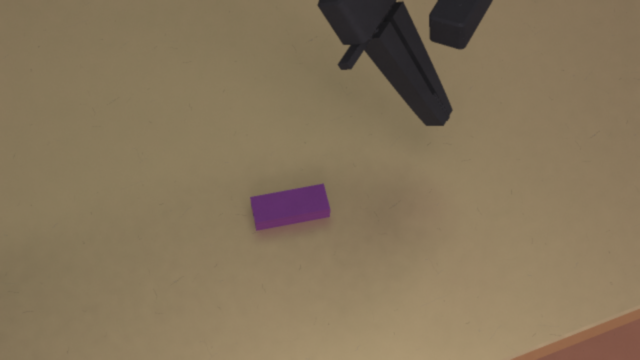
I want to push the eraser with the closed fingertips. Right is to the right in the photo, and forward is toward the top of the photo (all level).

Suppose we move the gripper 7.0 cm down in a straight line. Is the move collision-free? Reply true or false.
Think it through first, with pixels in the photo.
Path of the gripper's tip: [440, 119] to [431, 168]
Height above the table: 6.6 cm to -0.4 cm
After 6.3 cm, a finger hits the table at [425, 161].
Answer: false
